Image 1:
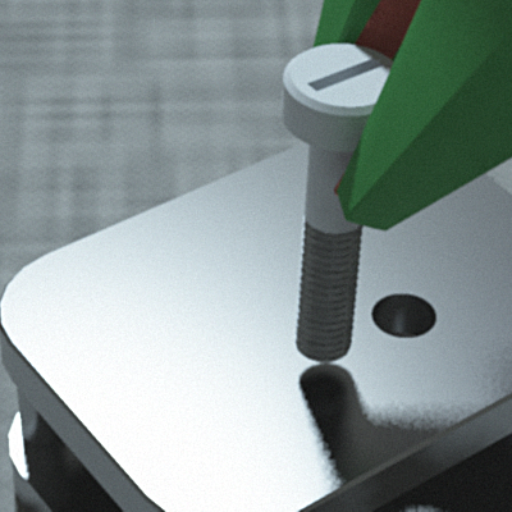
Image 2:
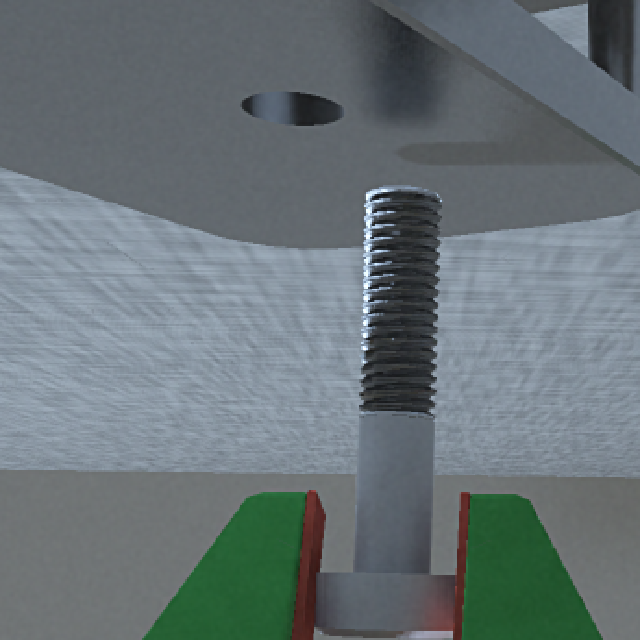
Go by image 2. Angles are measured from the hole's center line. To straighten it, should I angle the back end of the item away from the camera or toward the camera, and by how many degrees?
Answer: Away from the camera, 2 degrees
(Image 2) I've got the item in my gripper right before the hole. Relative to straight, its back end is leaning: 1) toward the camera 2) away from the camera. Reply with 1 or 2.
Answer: 1
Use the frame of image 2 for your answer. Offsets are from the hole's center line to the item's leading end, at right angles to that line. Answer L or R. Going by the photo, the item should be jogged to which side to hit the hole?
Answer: L
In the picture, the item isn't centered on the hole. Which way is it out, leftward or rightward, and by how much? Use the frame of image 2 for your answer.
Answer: Rightward, 8.0 mm
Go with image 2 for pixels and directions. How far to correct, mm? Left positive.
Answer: 8.0 mm
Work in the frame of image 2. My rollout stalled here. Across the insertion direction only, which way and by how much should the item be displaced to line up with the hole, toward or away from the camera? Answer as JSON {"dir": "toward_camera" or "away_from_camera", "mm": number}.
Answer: {"dir": "toward_camera", "mm": 9.0}
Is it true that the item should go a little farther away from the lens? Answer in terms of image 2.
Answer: No
